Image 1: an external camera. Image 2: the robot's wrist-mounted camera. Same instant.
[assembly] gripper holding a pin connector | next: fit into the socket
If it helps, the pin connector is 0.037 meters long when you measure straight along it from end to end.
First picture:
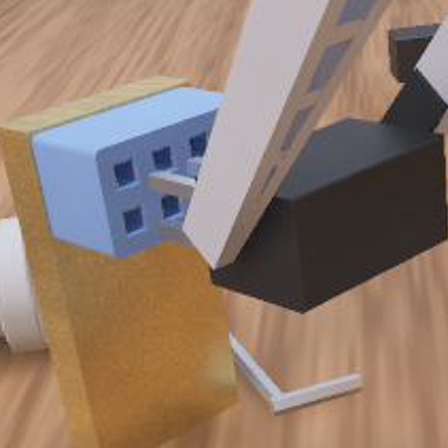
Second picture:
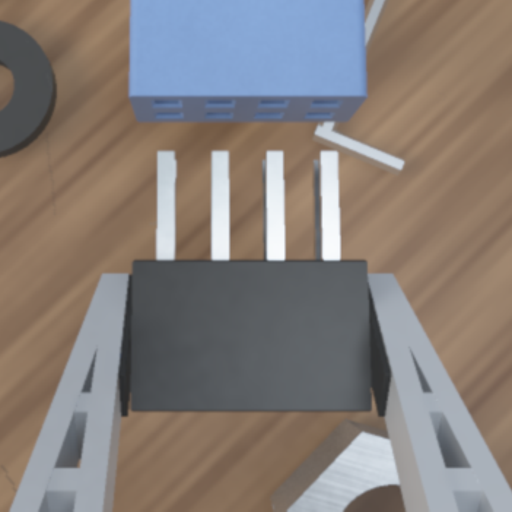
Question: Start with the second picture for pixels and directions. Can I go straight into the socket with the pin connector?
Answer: Yes. It's lined up and straight, so guide it straight in.
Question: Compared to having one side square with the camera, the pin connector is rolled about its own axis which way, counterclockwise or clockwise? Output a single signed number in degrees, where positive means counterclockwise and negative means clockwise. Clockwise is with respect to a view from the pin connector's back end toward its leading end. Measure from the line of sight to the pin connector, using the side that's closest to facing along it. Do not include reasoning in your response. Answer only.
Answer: -3.1
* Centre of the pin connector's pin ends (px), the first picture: (214, 182)
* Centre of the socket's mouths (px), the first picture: (186, 176)
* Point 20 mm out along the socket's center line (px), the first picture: (266, 196)
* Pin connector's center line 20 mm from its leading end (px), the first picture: (298, 202)
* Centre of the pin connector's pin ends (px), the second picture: (245, 157)
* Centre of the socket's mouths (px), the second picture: (245, 109)
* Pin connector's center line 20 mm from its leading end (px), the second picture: (246, 290)
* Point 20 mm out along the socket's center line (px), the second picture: (246, 239)
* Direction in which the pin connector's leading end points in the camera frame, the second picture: [0.00, -0.99, 0.16]
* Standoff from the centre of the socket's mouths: 7.5 mm
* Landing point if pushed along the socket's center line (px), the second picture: (245, 109)
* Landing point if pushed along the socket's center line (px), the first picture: (186, 175)
